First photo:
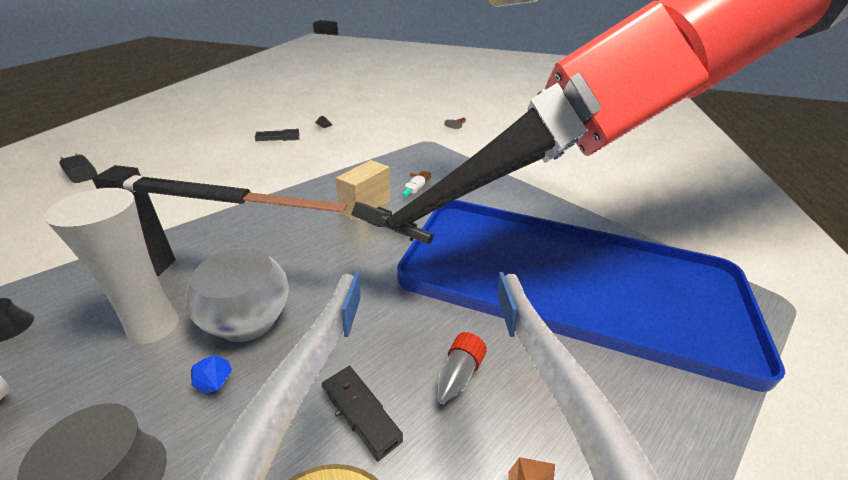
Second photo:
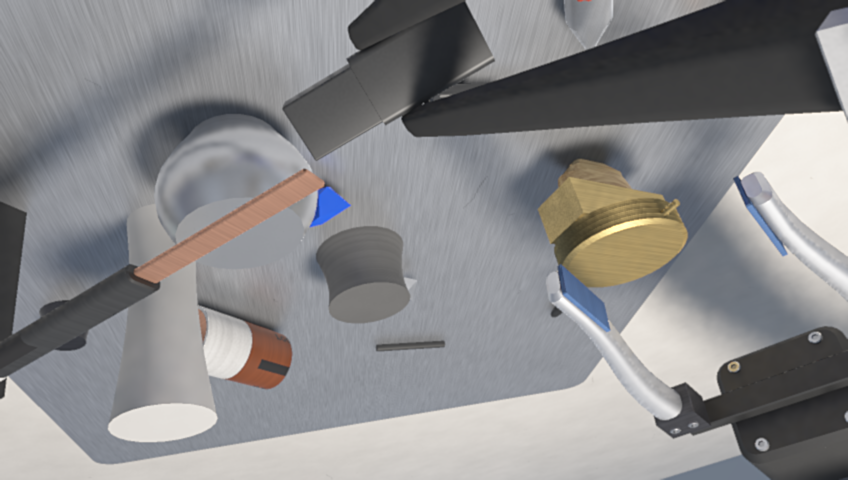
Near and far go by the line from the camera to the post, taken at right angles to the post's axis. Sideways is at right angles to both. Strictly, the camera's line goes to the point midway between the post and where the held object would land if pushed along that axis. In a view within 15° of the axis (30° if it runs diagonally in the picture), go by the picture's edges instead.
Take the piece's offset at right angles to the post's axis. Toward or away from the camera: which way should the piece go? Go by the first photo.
Toward the camera
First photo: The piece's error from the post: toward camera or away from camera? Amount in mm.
Away from camera, 12.2 mm.
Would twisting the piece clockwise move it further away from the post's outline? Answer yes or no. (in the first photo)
Yes
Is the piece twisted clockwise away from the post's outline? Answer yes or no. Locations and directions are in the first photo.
Yes
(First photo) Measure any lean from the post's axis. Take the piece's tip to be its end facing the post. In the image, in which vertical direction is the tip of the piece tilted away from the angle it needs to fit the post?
Up
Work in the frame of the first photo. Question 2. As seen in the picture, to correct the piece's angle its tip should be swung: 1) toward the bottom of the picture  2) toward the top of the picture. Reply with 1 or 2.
1
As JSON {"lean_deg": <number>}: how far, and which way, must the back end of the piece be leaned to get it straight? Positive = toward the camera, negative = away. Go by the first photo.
{"lean_deg": -4}
